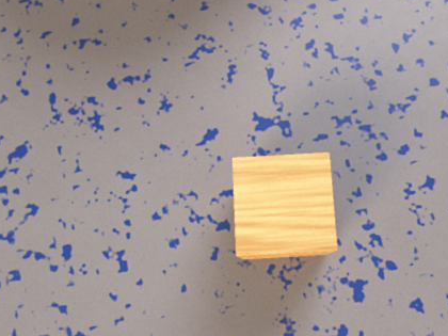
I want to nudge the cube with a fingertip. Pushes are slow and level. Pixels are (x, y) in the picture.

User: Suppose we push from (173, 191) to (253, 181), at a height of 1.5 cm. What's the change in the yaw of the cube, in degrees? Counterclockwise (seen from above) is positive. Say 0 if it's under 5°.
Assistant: -31
